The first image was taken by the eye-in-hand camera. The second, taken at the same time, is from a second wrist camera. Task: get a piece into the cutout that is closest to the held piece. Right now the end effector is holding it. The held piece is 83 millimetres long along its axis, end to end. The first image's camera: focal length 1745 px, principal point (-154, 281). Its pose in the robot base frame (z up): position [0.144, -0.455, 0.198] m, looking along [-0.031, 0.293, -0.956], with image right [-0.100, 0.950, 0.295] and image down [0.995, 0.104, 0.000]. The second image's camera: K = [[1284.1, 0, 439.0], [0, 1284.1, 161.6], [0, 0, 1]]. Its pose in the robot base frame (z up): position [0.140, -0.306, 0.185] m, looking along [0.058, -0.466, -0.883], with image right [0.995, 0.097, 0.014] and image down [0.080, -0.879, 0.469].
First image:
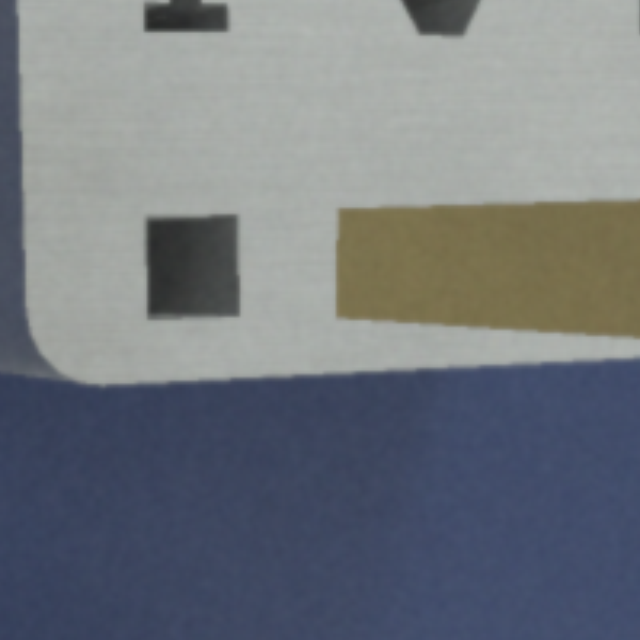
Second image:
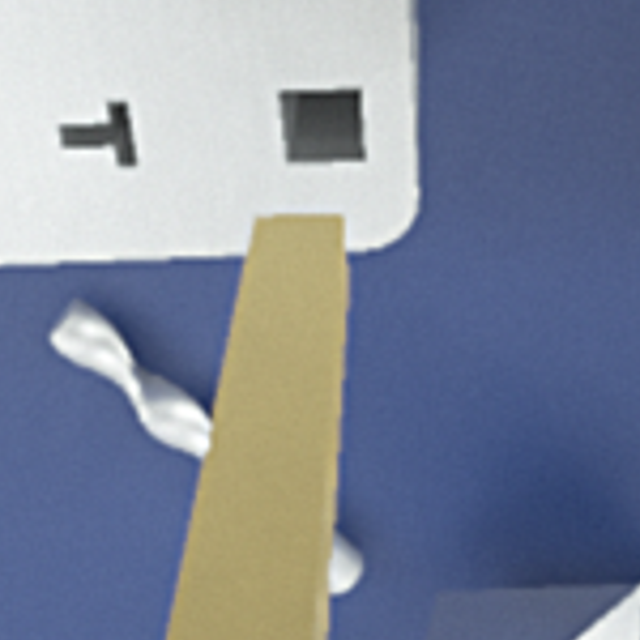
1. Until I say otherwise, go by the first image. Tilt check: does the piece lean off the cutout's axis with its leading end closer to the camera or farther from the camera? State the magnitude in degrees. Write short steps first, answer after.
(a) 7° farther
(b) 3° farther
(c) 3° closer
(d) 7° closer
Leading end at (382, 263)
20 mm back along its center line: (565, 266)
If it were straight, that would be at (553, 260)
The difference has a component of 11.9 px farther from the camera
At about 12.15 px/mm, that's 11.9 / 12.15 = 1.0 mm
Its back end leans asin(1.0 / 20) = 3° that way, so its leading end points closer to the camera
So: c
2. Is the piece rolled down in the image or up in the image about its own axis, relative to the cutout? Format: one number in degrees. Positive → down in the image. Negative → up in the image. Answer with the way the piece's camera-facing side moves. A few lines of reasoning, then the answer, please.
Across its leading end, its midline runs from (381, 318) to (383, 209)
Matched to the cutout, that would run from (383, 317) to (381, 209)
So it's rolled about 2° up in the image
So: -2
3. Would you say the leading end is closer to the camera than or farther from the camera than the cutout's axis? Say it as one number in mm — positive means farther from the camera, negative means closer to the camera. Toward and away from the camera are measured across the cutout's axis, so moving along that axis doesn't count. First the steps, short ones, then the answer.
The first image: leading end at (382, 263), cutout at (193, 267)
The second image: leading end at (301, 252), cutout at (322, 126)
Let g be the gap along the axis, d the offset away from the first image's camera, and s the offset downward in the first image
s ≈ 0.0 mm
In the first image it looks 14.8 mm out along the axis: 0.48 g + 0.88 d = 14.8
In the second image it looks 12.6 mm out along the axis: 0.45 g - 0.88 d - 0.18 s = 12.6
Solving: g = 29.5 mm, d = 0.7 mm
So: 0.7
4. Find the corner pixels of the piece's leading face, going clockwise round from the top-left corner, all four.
(337, 208), (428, 209), (426, 317), (335, 318)
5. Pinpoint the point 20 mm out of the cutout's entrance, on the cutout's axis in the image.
(307, 265)
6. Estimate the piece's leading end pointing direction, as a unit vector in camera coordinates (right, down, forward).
[-0.34, -0.02, 0.94]
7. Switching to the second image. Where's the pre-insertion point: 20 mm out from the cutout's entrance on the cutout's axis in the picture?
(310, 211)
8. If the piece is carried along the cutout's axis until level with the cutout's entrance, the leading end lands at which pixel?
(322, 120)
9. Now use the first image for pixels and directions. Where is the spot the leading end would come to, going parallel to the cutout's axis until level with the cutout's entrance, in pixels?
(201, 266)
